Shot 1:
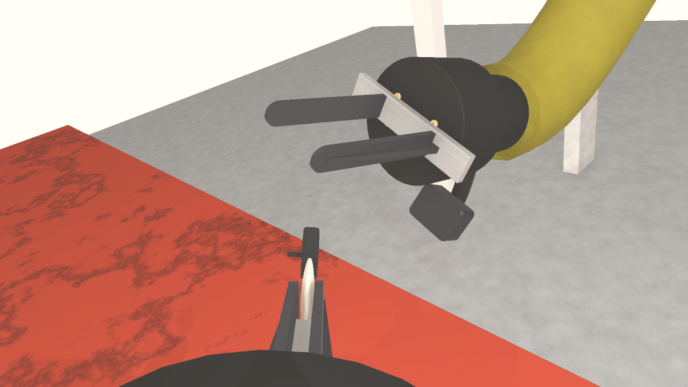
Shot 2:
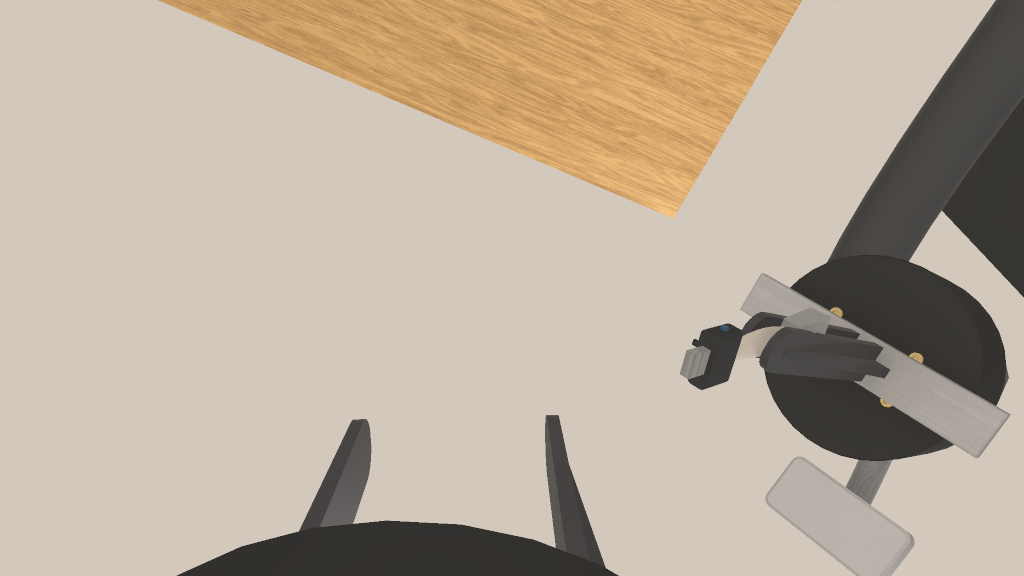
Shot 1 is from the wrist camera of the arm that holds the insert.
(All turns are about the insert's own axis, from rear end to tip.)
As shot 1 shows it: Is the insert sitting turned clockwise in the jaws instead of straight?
yes

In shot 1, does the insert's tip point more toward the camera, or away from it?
away

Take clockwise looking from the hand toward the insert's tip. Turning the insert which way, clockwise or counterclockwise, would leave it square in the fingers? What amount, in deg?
counterclockwise, 5.6°

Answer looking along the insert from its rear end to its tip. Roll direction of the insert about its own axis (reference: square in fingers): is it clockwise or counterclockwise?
clockwise
